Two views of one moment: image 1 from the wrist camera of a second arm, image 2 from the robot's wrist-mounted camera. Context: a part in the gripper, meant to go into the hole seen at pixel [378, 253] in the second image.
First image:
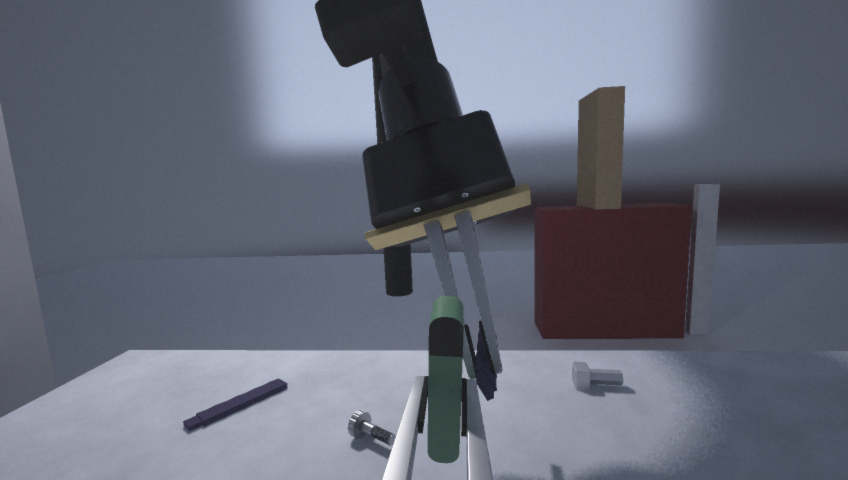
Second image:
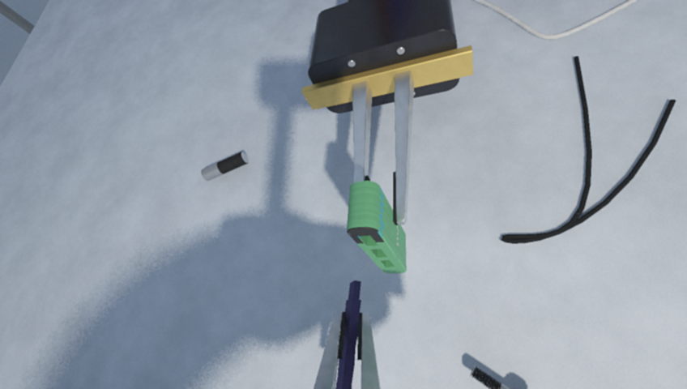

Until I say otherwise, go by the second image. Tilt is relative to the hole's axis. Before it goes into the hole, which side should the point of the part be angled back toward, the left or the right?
It should be angled back toward the left.

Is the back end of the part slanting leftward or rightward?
It slants leftward.

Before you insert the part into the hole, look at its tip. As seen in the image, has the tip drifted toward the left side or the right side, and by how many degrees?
The right side, 4 degrees

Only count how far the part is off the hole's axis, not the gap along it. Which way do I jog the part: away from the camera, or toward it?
toward

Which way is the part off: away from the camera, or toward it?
away

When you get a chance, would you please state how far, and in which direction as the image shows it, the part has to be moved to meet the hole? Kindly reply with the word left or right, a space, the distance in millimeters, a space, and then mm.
right 12.4 mm

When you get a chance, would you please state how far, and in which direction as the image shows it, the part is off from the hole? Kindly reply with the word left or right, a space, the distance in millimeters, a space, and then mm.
left 12.4 mm

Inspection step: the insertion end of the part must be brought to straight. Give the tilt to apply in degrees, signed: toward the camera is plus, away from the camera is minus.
-5°

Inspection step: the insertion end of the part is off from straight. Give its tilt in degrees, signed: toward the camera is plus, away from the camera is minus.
5°

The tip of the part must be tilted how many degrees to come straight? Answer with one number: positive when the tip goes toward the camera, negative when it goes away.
-5°
